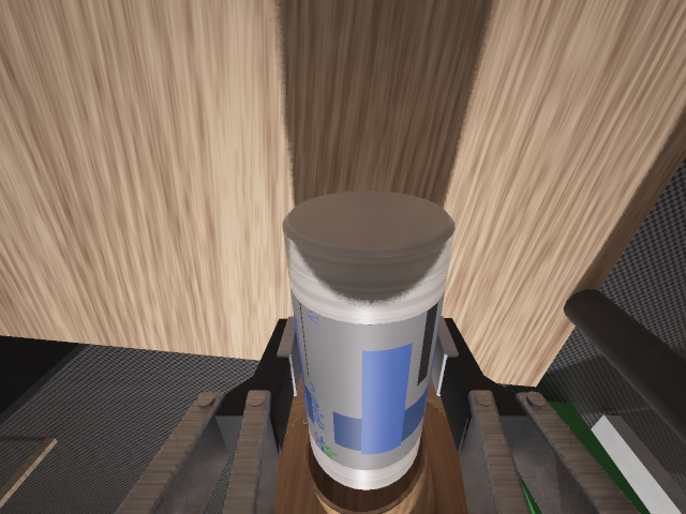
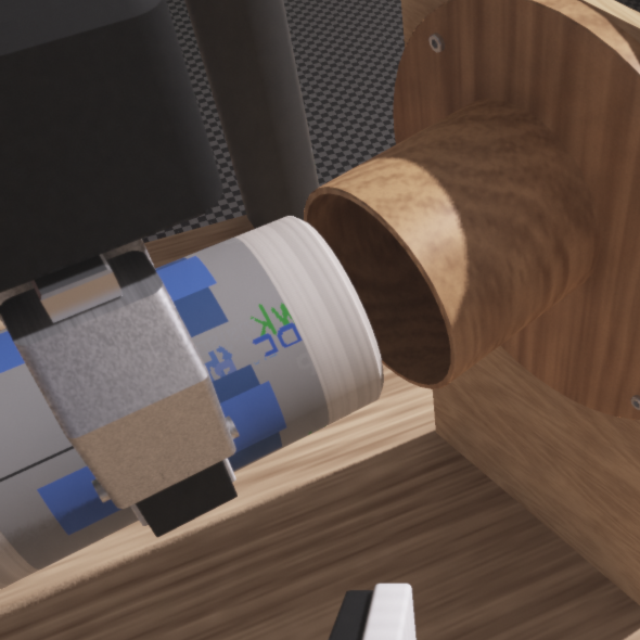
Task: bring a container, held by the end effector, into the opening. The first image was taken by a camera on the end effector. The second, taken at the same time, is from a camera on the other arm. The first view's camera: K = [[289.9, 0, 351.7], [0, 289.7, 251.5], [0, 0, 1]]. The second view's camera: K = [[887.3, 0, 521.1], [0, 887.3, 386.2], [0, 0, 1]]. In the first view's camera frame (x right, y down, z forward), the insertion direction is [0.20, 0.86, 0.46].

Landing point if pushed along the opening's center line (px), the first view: (368, 440)
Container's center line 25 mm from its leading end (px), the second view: (250, 347)
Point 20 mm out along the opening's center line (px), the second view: (317, 331)
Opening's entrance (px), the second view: (376, 293)
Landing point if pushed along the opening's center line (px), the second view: (370, 287)
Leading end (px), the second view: (337, 308)

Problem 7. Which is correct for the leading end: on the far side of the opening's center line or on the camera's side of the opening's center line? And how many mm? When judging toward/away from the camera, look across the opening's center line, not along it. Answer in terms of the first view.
1.5 mm to the camera's side
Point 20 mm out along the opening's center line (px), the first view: (356, 416)
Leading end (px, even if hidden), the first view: (364, 427)
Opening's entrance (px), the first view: (363, 439)
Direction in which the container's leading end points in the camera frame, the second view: [0.82, -0.44, 0.37]

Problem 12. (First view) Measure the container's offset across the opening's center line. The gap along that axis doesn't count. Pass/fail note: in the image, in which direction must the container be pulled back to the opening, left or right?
Left

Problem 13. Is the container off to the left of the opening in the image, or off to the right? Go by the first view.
It's off to the right.
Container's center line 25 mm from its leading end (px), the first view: (364, 394)

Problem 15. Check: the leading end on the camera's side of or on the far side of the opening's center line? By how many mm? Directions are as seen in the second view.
0.9 mm to the far side
